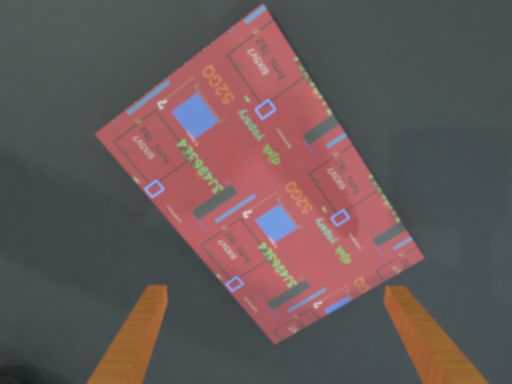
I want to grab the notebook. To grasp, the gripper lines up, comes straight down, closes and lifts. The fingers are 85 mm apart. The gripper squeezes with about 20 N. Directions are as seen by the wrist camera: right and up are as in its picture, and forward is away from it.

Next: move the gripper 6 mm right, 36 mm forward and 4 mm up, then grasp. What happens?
A finger hits the notebook on the way in.

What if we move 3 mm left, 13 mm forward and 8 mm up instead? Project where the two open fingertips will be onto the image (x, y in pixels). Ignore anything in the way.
(166, 265) and (367, 266)

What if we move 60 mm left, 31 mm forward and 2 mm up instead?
(55, 272) and (236, 272)

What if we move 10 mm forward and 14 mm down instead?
(172, 319) and (376, 320)

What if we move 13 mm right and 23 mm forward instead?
(206, 279) and (395, 280)

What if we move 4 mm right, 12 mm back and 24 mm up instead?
(169, 236) and (406, 237)

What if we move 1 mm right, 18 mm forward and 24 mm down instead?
(179, 338) and (374, 338)

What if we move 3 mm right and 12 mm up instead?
(175, 261) and (393, 262)

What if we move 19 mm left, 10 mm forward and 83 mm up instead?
(126, 86) and (331, 87)
